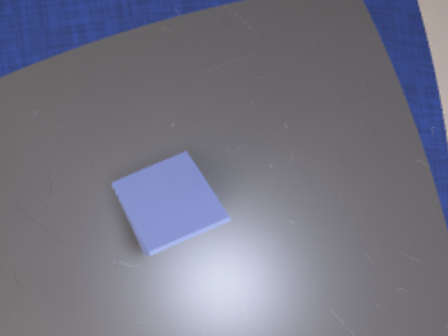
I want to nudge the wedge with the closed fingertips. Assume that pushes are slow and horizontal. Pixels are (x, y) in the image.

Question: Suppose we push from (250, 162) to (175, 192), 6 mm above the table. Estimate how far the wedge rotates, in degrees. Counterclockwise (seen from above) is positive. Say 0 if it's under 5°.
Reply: 18
